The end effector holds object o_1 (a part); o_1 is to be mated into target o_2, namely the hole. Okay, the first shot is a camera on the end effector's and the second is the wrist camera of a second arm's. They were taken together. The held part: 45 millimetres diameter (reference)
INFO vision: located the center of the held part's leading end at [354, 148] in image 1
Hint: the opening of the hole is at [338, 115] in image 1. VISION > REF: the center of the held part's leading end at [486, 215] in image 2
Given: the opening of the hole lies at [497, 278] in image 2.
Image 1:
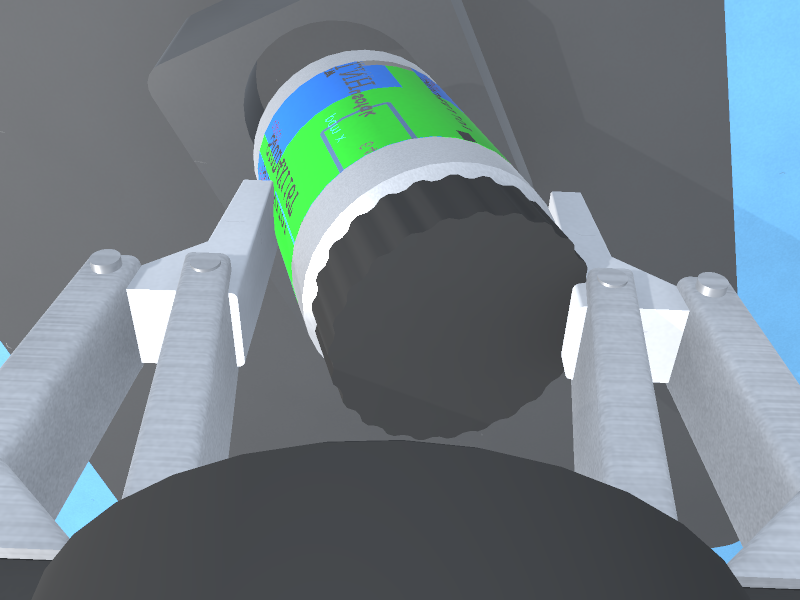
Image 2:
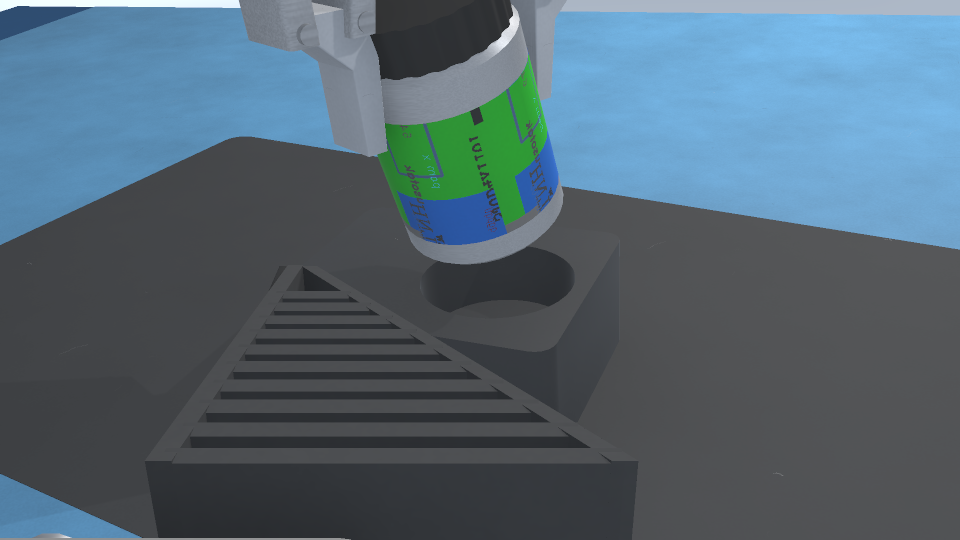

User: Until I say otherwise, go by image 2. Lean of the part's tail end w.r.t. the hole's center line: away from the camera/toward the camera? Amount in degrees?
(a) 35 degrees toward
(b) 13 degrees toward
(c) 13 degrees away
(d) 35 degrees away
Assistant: b

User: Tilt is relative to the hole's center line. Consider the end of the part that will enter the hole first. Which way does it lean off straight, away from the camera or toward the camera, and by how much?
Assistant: Away from the camera, 13°
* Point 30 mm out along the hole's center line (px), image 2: [491, 185]

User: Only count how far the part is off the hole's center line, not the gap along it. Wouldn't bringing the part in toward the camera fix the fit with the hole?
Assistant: No
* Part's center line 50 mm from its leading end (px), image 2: [437, 61]
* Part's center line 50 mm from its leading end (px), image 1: [424, 266]
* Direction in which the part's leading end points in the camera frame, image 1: [-0.29, -0.55, 0.79]
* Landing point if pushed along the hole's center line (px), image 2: [491, 288]
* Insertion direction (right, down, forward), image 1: [0.00, -0.59, 0.81]
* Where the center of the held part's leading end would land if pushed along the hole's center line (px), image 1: [359, 105]

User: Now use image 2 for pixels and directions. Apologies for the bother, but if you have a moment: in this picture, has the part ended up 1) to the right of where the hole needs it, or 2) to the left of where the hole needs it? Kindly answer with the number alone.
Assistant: 2

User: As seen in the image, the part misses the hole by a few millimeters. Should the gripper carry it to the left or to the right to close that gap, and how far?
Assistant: To the right, 2.0 mm

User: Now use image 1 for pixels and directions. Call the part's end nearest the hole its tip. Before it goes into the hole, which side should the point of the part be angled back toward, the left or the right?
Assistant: It should be angled back toward the right.

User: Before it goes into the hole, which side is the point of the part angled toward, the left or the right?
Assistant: It's angled toward the left.

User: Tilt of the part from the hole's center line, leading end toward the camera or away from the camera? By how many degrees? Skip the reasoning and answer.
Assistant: Away, 4 degrees

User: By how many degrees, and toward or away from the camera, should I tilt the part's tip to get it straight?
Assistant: 4 degrees, toward the camera.
